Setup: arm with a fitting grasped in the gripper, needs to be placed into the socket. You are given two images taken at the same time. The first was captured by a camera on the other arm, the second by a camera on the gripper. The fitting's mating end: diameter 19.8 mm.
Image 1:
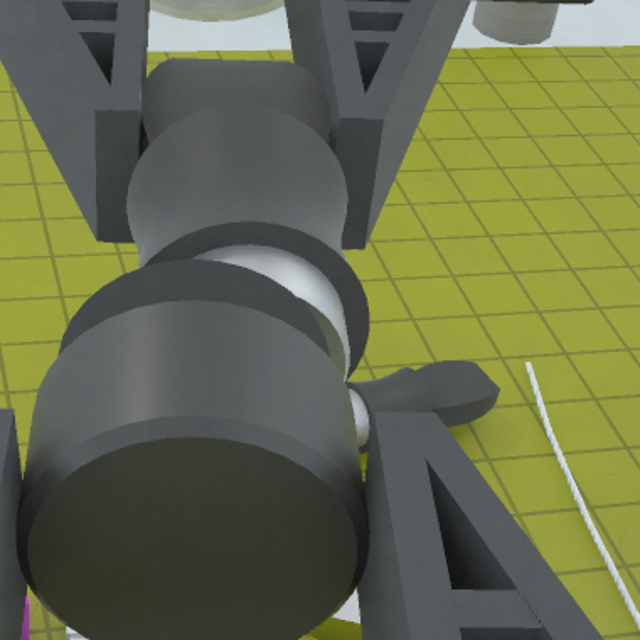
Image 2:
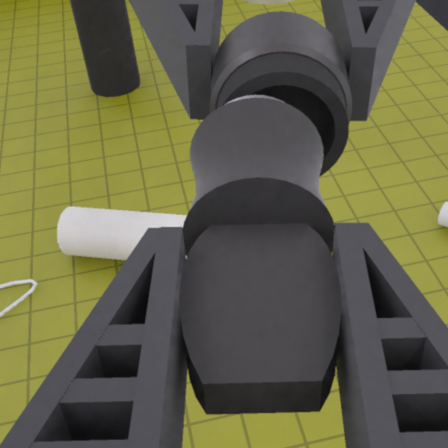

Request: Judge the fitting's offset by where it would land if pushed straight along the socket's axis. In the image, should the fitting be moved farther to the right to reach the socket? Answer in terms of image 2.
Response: Yes

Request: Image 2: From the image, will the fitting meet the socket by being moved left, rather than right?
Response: No

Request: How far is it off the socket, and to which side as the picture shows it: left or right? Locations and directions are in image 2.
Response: 5.0 mm to the left
